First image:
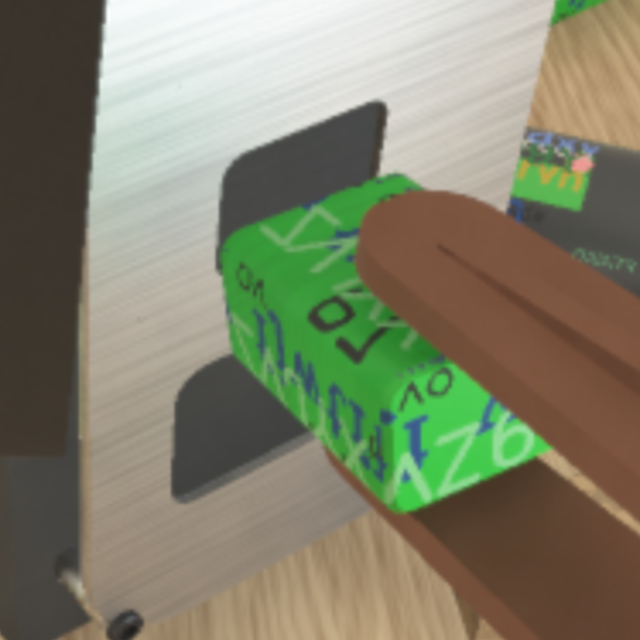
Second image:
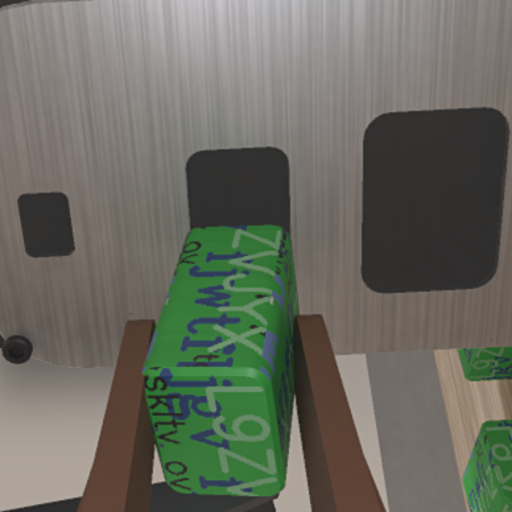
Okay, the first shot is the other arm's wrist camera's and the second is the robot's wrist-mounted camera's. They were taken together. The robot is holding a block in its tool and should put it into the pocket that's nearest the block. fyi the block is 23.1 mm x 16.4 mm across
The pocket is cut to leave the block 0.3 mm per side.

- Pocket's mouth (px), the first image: [302, 189]
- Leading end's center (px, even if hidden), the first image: [317, 264]
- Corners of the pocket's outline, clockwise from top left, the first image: [222, 161], [391, 92], [372, 214], [213, 285]
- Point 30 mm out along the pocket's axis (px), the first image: [492, 335]
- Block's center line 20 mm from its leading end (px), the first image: [424, 353]
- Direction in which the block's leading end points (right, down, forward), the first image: [-0.41, -0.49, 0.77]
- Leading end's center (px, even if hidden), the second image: [245, 283]
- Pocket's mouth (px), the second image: [239, 215]
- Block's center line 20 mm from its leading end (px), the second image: [226, 374]
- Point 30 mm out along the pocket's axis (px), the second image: [247, 305]
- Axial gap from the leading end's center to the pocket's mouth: 11 mm
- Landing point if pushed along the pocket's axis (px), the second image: [242, 252]
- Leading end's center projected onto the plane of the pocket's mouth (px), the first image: [252, 212]
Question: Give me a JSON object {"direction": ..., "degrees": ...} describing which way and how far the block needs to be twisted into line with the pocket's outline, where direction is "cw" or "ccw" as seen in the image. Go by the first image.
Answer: {"direction": "cw", "degrees": 4}
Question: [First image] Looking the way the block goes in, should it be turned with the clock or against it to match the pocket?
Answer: With it
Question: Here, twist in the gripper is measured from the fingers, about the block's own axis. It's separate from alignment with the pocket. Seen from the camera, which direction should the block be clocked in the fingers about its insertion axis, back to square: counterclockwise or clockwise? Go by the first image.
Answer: clockwise
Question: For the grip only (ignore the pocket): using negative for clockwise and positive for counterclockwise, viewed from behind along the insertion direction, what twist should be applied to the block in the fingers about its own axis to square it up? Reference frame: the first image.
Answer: -7°
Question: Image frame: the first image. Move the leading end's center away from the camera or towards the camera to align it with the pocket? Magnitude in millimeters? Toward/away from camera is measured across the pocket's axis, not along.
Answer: 5 mm away
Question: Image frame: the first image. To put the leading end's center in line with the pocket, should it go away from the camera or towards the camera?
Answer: Away
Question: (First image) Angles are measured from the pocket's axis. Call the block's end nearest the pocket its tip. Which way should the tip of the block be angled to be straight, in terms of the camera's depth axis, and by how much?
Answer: Toward the camera, 14°
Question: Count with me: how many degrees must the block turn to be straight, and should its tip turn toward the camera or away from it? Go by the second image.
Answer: 9 degrees, away from the camera.
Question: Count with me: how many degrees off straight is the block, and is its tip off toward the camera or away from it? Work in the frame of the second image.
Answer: 9 degrees, toward the camera.
